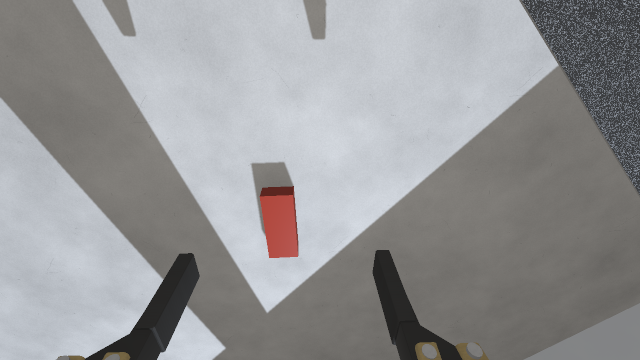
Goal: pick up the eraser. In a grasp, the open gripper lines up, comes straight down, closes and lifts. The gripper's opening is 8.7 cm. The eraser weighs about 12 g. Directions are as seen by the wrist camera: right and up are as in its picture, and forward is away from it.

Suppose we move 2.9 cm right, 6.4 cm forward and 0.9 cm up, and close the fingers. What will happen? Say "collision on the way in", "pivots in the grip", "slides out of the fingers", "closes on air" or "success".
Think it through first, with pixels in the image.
Open fingertips: (277, 224) and (394, 223)
Their height above the table: 0.6 cm
Way in: a finger hits the eraser at (274, 220).
Answer: collision on the way in

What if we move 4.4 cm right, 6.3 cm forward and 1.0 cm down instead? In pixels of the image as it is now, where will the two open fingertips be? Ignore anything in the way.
(298, 250) and (415, 248)

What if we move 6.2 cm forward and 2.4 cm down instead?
(237, 269) and (356, 267)

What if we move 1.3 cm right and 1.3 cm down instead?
(224, 292) and (399, 288)

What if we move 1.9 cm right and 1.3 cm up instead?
(235, 238) and (410, 235)
